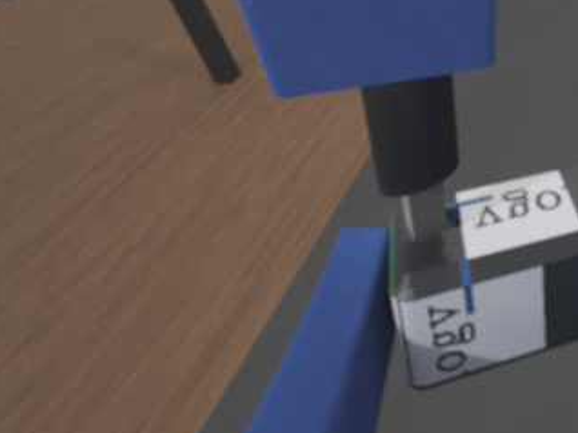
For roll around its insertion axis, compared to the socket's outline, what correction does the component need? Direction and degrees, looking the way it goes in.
Clockwise 17°

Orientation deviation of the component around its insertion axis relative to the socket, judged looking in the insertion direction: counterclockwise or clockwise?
counterclockwise

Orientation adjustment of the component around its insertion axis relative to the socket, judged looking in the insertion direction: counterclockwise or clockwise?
clockwise

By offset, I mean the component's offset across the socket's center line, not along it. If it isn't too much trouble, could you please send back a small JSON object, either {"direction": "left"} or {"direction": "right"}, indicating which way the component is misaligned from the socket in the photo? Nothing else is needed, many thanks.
{"direction": "left"}

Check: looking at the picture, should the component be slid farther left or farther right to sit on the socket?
Farther right

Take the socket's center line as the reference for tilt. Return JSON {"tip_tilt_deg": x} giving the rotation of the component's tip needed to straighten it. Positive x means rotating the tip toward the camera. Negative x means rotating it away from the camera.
{"tip_tilt_deg": 7}

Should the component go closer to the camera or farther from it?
Farther

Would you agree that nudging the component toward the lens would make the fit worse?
Yes

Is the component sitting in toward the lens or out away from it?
in
